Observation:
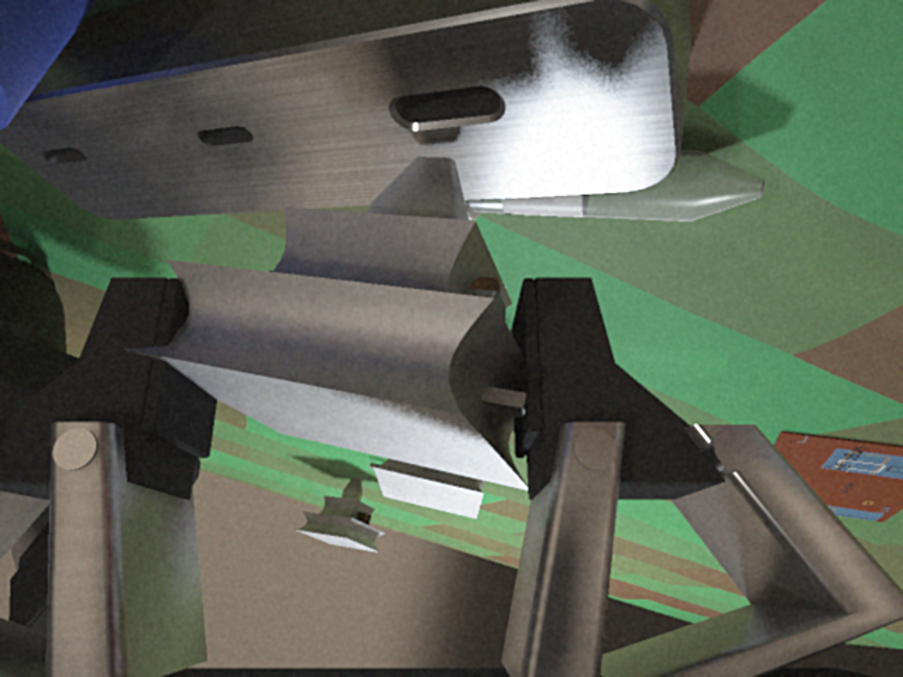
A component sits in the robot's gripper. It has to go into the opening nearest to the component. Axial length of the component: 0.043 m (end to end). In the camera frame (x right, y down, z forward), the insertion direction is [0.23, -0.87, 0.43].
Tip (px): [435, 161]
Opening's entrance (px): [445, 109]
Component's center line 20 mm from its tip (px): [397, 274]
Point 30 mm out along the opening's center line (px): [389, 285]
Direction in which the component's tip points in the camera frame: [0.27, -0.90, 0.33]
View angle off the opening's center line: 46°
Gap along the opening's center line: 2 mm
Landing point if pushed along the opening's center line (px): [438, 151]
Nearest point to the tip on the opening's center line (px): [442, 120]
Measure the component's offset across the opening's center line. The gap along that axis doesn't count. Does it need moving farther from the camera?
No.
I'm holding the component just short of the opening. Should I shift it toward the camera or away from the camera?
I should shift it toward the camera.
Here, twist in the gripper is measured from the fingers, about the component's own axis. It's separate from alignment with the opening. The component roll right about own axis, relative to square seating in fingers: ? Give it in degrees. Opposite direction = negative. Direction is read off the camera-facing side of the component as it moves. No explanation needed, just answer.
-17
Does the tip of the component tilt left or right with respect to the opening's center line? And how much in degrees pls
1° right
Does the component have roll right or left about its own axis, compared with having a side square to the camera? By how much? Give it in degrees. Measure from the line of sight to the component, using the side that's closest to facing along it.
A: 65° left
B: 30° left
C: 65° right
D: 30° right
B
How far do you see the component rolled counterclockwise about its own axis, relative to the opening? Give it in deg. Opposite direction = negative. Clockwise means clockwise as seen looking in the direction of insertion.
-5
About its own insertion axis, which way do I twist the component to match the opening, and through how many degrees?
Counterclockwise, through 5 degrees.
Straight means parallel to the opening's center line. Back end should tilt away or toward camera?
toward
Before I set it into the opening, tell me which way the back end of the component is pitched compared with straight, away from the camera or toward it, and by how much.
Away from the camera by 6°
